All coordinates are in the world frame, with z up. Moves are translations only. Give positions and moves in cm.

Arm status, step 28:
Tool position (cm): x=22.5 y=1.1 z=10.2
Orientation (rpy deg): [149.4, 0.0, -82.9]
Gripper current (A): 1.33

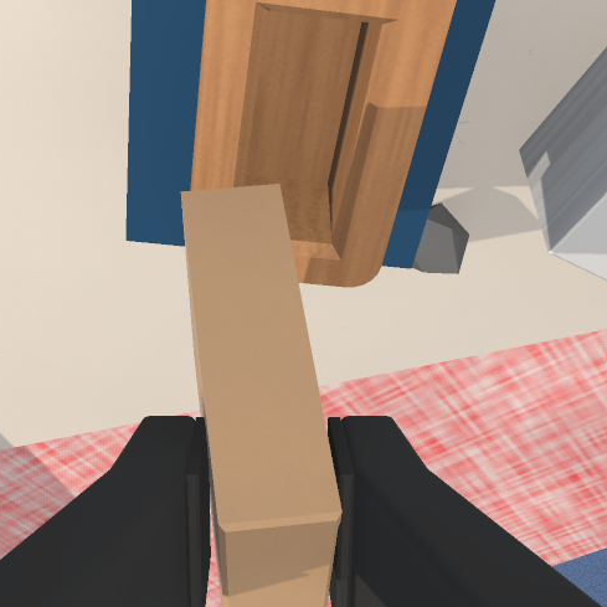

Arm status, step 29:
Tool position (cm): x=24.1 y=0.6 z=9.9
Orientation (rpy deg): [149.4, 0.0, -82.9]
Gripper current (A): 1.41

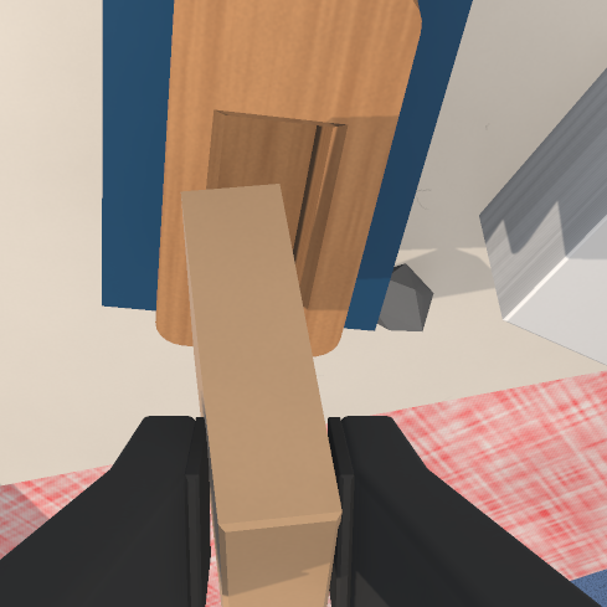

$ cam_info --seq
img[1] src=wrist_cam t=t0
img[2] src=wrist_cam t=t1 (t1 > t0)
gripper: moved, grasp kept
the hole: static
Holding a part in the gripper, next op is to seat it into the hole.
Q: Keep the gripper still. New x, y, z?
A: x=24.1 y=0.6 z=9.9
